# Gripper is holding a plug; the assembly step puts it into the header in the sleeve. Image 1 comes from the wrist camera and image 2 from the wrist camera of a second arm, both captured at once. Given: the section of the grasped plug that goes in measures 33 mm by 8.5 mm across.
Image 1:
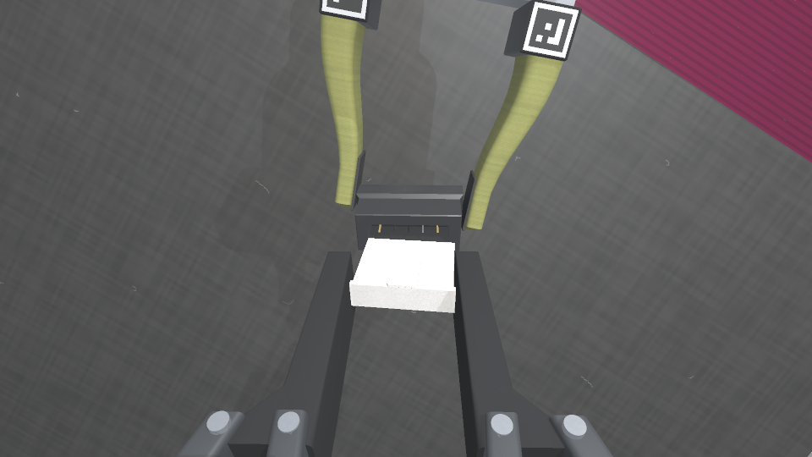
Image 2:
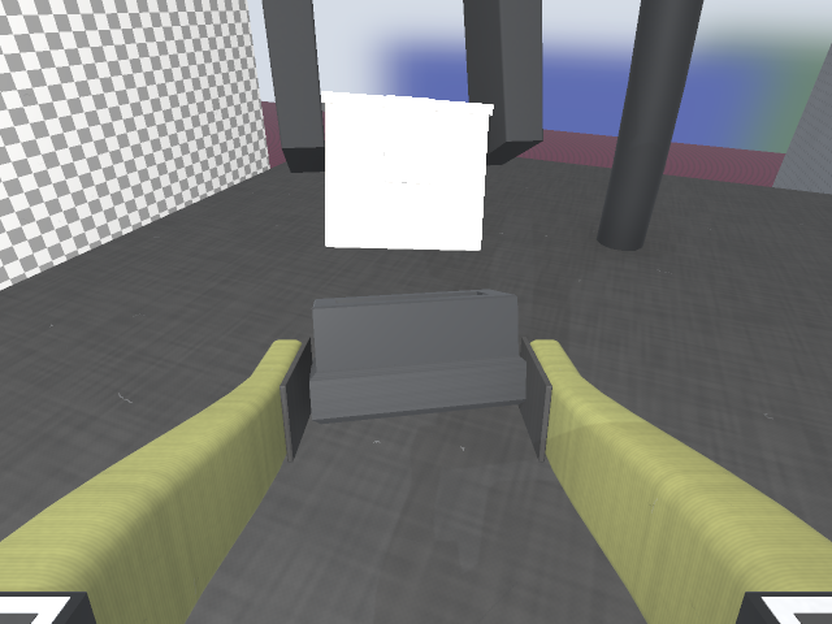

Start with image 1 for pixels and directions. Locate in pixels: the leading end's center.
(411,249)
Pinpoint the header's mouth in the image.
(408,233)
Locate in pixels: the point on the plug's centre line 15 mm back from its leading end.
(406,272)
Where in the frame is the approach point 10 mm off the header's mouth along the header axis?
(407,248)
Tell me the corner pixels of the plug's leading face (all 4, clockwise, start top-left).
(368,237), (454,242), (453,261), (369,256)
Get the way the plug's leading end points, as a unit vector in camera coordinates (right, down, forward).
[0.11, -0.49, 0.86]
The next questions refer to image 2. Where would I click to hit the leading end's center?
(402,247)
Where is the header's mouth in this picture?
(411,297)
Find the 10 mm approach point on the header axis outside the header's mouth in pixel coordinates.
(409,251)
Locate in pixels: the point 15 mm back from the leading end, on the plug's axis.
(404,176)
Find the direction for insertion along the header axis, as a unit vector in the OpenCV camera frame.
[0.04, 0.99, 0.12]
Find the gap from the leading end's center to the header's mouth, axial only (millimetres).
11 mm
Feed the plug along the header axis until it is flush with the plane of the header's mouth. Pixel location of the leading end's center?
(404,297)
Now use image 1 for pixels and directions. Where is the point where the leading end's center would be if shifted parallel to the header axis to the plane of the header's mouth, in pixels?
(412,233)
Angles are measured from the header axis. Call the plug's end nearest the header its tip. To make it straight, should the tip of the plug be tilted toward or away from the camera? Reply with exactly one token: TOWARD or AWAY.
TOWARD
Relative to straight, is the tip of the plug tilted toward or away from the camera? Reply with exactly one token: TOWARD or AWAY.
AWAY
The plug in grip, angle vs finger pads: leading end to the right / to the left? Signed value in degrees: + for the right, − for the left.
5
